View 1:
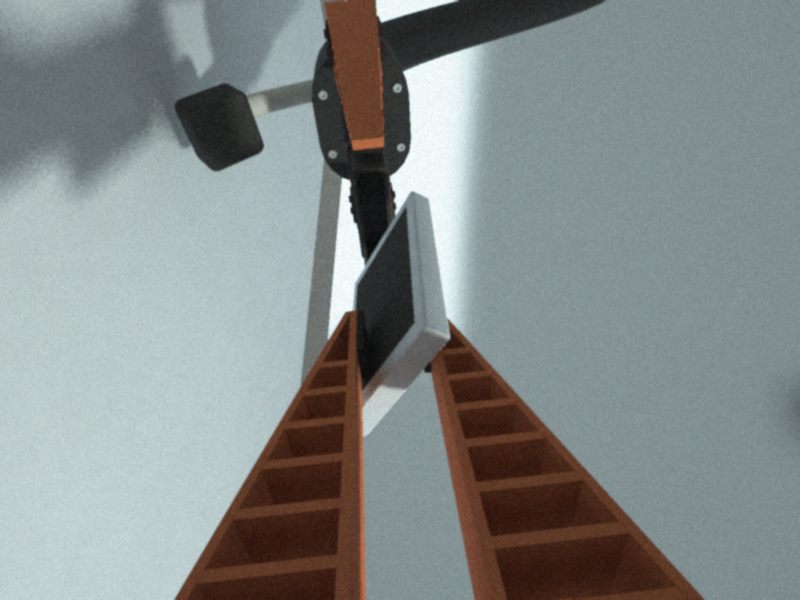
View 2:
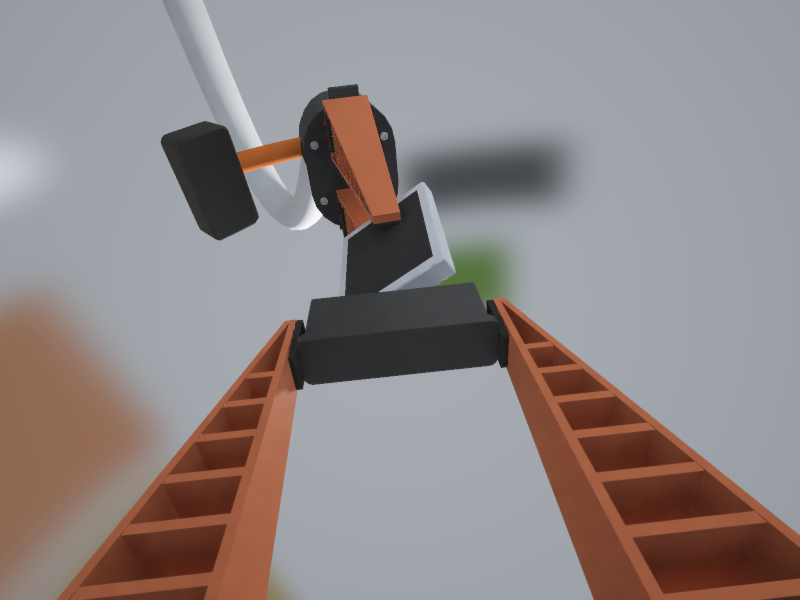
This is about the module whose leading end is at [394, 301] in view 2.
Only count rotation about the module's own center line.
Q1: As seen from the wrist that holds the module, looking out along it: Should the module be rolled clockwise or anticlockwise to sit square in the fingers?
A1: Anticlockwise
